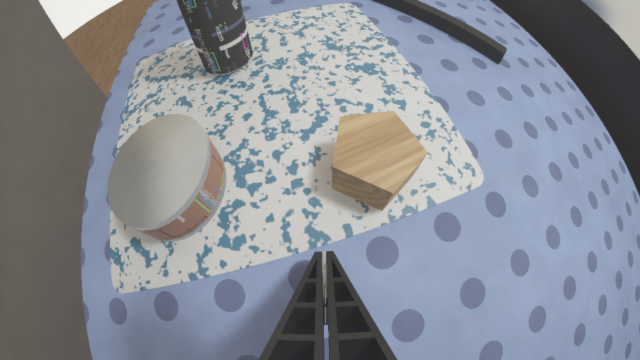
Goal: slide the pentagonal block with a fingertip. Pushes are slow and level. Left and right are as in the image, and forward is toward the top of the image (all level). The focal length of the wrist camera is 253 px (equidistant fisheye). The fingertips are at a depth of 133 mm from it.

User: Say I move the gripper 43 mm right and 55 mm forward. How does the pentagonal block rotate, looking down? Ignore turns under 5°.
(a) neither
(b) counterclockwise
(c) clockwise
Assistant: b

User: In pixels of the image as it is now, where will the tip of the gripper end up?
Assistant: [391, 174]

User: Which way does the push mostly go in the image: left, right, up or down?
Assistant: up
